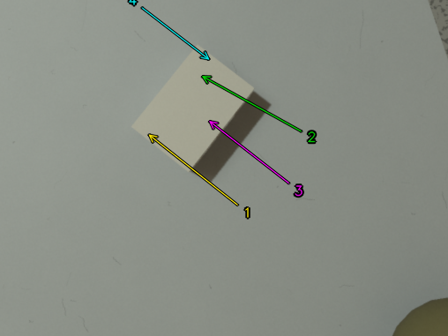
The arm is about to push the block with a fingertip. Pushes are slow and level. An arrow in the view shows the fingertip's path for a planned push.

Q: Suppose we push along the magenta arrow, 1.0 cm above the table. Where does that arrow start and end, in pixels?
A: From (288, 183) to (210, 121)

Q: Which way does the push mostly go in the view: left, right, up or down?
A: left

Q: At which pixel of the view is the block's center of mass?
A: (193, 110)

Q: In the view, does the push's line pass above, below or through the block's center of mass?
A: Through it

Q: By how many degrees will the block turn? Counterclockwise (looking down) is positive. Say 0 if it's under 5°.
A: 0
